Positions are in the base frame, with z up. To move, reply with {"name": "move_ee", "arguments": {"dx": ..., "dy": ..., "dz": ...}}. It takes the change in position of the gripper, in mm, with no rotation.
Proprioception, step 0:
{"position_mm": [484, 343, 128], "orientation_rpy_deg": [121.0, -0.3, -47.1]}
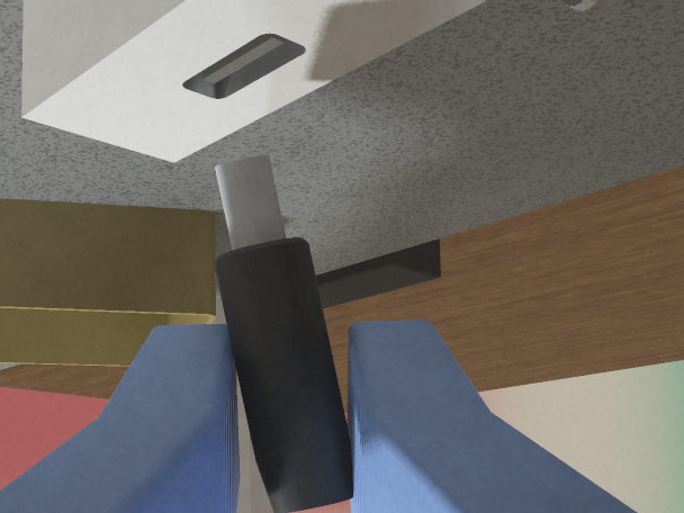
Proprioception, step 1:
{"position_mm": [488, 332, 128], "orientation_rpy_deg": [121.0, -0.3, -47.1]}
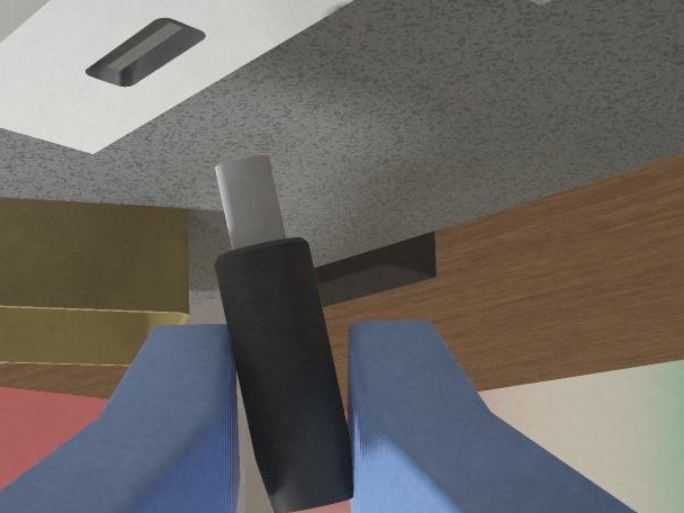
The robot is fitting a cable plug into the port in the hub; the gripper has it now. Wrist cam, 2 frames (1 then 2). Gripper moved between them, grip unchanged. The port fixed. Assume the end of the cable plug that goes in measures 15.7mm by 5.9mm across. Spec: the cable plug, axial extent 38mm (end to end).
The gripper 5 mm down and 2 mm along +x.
{"name": "move_ee", "arguments": {"dx": 2, "dy": 0, "dz": -5}}
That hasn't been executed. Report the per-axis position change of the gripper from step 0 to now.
[4, -11, 0]
